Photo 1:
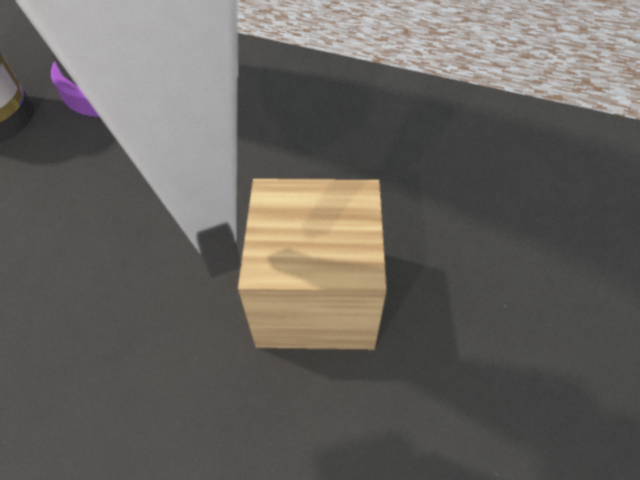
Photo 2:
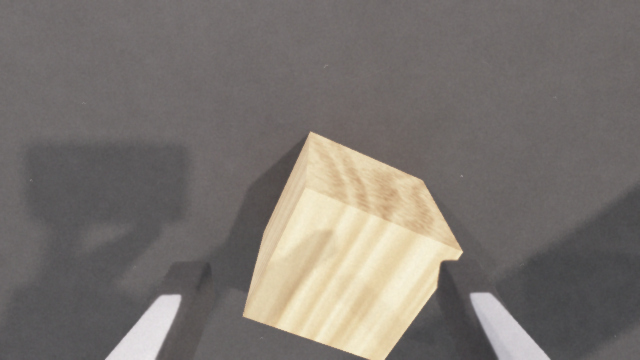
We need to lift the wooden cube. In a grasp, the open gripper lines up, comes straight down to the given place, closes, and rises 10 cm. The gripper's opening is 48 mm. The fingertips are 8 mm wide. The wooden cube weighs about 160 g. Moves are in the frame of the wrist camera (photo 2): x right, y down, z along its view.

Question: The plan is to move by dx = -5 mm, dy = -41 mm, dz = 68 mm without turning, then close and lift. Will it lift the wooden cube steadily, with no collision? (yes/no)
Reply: no

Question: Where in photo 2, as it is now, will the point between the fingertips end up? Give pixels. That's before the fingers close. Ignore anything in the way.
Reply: [309, 128]

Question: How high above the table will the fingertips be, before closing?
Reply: 39 mm
